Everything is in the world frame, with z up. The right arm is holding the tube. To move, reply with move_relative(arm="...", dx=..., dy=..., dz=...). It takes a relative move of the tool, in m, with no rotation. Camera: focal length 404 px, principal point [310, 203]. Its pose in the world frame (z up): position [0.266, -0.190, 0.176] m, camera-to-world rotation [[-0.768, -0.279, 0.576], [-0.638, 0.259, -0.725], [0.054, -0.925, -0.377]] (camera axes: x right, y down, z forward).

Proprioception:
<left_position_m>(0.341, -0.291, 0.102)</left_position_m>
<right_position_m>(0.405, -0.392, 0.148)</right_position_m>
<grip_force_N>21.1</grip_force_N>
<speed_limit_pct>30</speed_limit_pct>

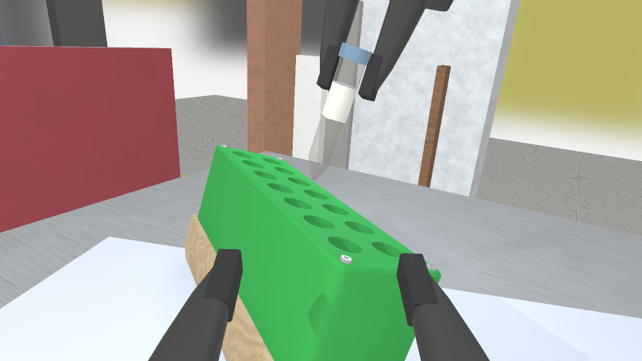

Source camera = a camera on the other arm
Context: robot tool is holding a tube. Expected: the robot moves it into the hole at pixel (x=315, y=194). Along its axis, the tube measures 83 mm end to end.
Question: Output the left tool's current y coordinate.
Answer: -0.291 m

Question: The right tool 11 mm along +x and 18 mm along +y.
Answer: move_relative(arm="right", dx=0.011, dy=0.018, dz=0.000)
